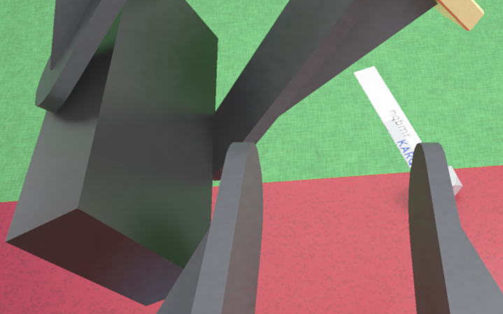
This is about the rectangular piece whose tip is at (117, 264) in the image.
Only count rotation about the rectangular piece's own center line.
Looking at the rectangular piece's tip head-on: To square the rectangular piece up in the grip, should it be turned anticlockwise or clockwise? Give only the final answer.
anticlockwise
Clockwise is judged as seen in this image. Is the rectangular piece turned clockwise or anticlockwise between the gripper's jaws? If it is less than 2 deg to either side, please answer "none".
clockwise
